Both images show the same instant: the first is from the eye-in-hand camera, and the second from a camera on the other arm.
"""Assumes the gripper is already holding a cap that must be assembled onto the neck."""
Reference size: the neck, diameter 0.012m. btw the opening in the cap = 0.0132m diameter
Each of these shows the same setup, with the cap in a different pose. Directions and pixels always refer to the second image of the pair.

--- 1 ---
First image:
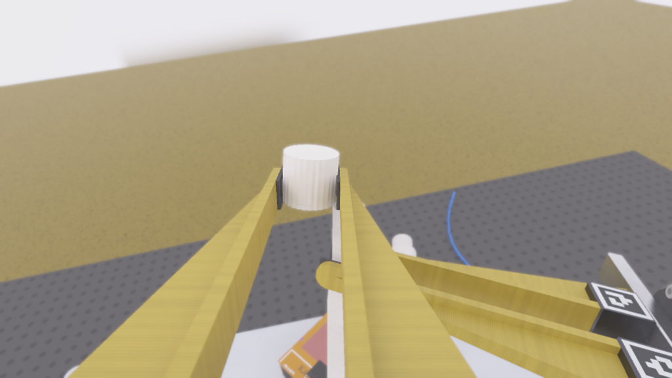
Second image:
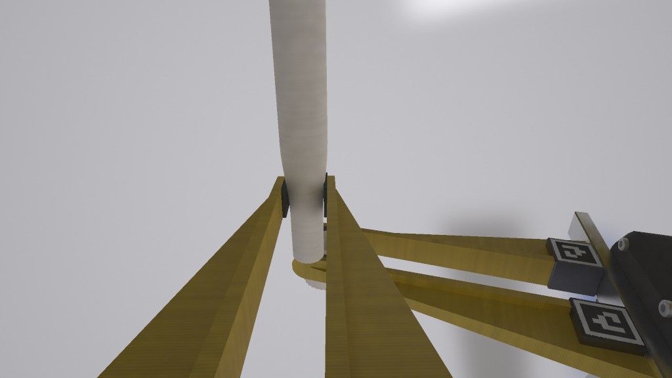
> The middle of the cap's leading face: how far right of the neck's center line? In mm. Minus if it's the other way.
7.3
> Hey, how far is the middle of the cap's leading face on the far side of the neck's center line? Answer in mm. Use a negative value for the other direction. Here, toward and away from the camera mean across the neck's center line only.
12.8
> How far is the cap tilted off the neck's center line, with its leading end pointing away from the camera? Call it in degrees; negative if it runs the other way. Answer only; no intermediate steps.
4
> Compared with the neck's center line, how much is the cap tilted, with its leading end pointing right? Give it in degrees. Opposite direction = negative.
2
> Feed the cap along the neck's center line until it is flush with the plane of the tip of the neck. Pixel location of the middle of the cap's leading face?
[326, 235]
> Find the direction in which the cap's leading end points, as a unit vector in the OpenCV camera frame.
[0.02, -0.92, -0.39]
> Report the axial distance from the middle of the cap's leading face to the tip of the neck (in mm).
3.4

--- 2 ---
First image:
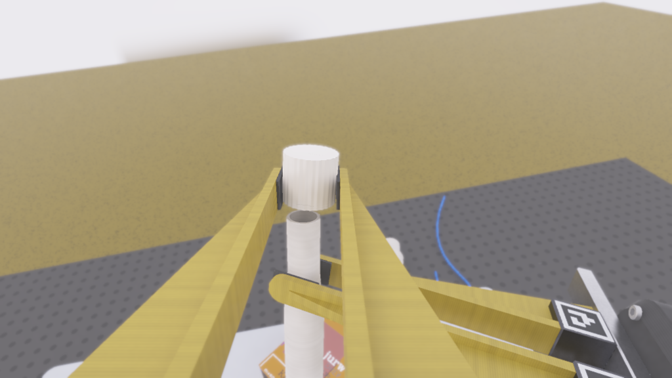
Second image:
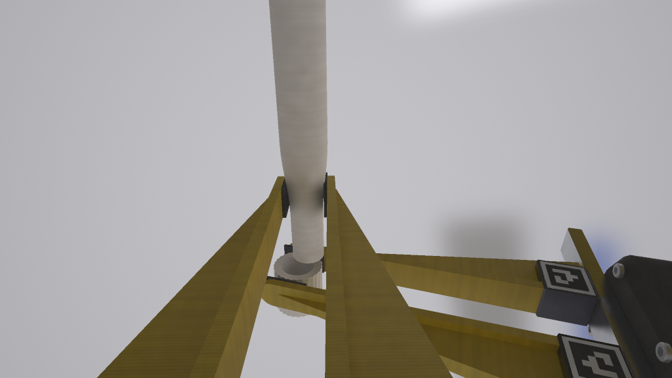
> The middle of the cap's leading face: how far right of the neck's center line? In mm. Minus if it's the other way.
-4.3
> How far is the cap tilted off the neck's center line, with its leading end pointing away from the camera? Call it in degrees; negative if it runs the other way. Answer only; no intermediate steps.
2
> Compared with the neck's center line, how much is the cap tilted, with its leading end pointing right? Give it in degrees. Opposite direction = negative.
1
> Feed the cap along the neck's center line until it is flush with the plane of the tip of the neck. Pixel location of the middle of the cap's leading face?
[297, 255]
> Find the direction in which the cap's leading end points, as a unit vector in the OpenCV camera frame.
[0.01, -0.91, -0.41]
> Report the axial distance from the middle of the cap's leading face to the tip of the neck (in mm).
4.8

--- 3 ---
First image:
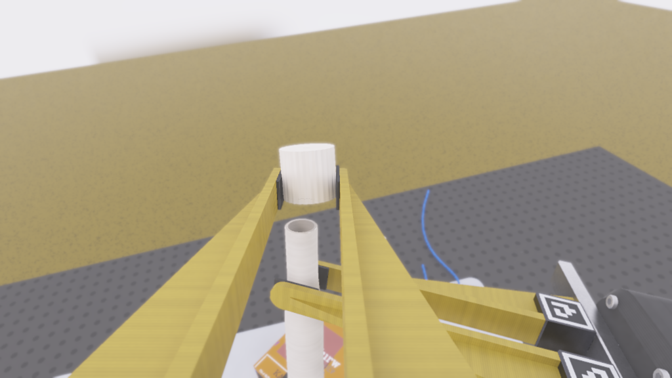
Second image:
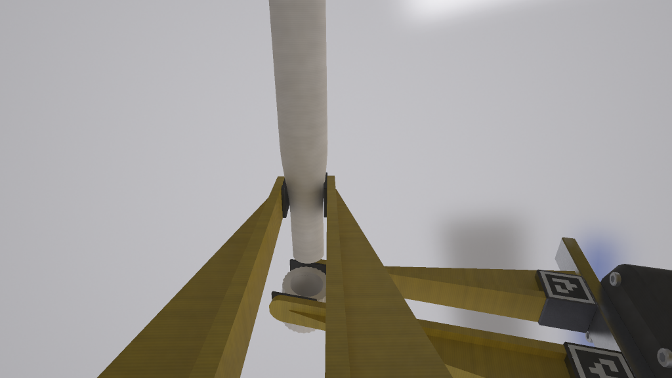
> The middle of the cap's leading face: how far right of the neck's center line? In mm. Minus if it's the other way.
-1.3
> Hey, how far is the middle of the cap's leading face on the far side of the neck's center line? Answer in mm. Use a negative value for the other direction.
-3.4
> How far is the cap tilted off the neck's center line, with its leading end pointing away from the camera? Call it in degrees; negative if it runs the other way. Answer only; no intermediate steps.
-6
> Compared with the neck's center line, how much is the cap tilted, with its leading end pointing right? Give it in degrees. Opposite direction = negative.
6
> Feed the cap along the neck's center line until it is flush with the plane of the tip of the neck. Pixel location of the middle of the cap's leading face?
[305, 259]
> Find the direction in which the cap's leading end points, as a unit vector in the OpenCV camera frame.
[0.12, -0.84, -0.53]
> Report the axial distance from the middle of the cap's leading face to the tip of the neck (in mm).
11.7
